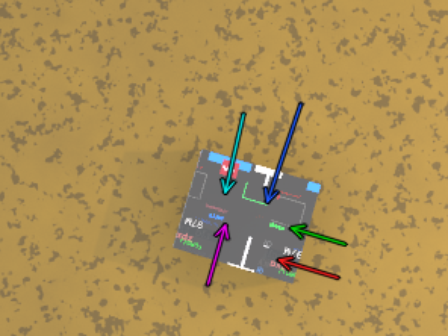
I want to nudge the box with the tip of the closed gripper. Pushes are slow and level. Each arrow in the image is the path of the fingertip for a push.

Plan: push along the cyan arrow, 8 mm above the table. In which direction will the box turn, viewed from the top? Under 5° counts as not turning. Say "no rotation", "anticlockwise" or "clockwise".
anticlockwise
